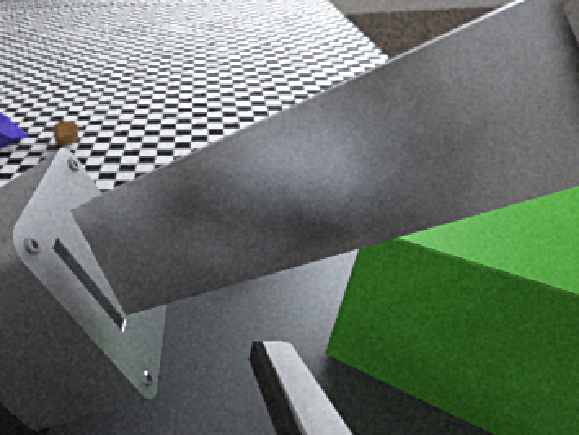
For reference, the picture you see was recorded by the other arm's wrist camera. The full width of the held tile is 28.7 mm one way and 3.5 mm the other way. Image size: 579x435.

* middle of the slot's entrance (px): (91, 286)
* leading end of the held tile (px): (101, 262)
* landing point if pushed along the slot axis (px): (80, 271)
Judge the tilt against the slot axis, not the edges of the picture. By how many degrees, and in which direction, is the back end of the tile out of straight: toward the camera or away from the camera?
3.6°, toward the camera
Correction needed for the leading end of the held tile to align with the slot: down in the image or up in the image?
down
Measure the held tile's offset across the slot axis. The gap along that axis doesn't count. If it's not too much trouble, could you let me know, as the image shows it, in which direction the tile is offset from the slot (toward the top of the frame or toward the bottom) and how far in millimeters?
Toward the top of the frame, 4.5 mm
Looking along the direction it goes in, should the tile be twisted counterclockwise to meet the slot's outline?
Yes.
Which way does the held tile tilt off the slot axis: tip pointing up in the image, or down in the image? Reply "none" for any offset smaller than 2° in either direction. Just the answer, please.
up
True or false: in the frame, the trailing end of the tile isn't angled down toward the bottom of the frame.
False
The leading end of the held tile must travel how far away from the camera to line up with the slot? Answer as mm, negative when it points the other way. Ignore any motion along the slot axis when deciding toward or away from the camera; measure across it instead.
1.8
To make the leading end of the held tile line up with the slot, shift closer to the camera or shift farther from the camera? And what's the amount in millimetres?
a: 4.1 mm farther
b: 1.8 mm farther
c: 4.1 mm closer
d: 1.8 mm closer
b
